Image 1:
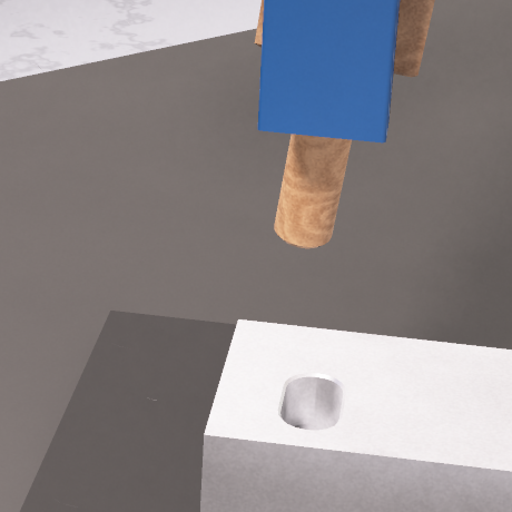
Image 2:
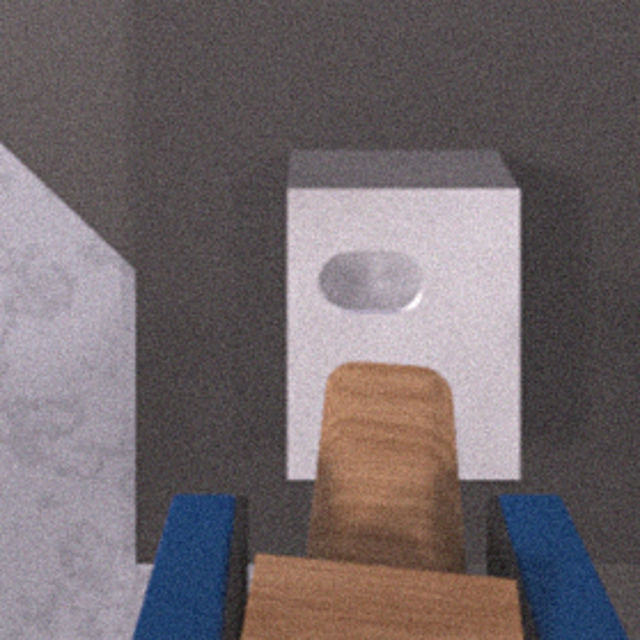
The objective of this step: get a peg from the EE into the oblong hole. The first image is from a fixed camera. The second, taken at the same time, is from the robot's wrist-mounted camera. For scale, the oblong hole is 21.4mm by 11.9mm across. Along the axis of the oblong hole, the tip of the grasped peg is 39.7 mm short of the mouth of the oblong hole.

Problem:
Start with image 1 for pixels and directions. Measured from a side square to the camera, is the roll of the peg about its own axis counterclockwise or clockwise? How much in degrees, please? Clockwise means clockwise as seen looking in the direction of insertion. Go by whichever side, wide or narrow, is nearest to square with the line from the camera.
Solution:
1° clockwise
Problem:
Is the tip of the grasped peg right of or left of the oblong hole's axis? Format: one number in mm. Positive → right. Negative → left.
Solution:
-4.2
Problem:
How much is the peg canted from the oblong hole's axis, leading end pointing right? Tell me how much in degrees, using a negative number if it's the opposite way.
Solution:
-6
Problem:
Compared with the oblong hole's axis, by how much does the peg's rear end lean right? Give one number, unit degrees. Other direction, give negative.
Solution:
6
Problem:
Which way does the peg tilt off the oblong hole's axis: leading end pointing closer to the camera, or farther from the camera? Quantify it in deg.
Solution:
7° farther
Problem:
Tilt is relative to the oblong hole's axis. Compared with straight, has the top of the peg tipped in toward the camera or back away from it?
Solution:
It has tipped 7 degrees in toward the camera.
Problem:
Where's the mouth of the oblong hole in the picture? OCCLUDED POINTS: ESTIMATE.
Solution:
(312, 400)
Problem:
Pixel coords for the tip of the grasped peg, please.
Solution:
(304, 223)
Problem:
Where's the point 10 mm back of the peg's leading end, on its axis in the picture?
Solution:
(313, 179)
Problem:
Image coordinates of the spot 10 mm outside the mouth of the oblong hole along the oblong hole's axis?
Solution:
(315, 357)
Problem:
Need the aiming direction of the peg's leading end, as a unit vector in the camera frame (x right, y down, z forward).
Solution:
[-0.15, 0.85, 0.51]
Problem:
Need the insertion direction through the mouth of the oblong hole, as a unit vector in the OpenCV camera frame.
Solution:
[-0.05, 0.92, 0.40]
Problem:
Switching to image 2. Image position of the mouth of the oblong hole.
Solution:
(371, 282)
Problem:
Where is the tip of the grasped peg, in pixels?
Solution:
(388, 389)
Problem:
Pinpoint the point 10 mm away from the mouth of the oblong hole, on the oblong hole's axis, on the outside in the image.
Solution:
(375, 310)
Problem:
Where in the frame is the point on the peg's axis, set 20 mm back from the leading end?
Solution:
(386, 499)
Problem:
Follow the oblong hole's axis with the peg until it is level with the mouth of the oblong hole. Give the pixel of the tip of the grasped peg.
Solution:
(370, 262)
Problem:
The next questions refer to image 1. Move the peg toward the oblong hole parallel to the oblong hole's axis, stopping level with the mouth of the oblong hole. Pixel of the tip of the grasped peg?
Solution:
(291, 398)
